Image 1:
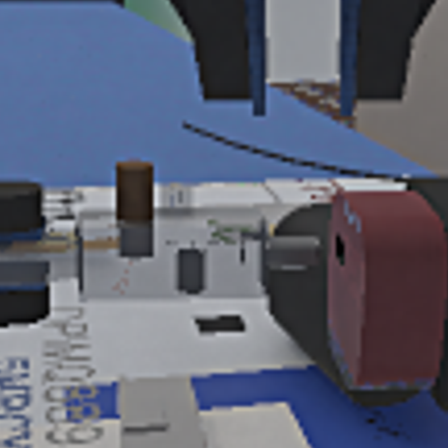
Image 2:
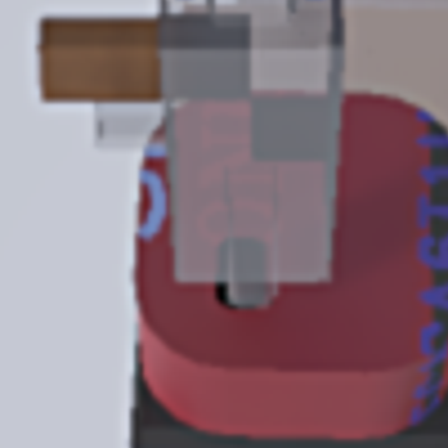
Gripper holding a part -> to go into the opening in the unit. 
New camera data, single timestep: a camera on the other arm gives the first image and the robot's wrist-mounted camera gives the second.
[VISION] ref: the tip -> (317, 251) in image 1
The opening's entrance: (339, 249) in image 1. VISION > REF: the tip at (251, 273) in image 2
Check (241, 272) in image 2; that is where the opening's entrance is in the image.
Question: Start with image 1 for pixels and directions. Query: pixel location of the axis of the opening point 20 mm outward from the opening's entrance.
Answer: (196, 251)

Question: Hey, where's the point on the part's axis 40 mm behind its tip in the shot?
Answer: (27, 254)

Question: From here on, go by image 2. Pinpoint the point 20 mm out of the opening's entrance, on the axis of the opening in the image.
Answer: (239, 112)

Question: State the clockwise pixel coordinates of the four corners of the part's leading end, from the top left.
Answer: (228, 240), (273, 239), (274, 308), (229, 308)

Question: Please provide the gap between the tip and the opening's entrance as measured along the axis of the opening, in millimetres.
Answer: 2.8 mm

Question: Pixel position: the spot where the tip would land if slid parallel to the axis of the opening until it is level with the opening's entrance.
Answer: (251, 293)

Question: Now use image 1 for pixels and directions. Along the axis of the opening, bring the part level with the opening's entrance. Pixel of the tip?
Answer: (337, 250)

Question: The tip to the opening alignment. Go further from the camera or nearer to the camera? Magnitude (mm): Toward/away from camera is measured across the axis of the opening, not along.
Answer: Nearer, 1.9 mm
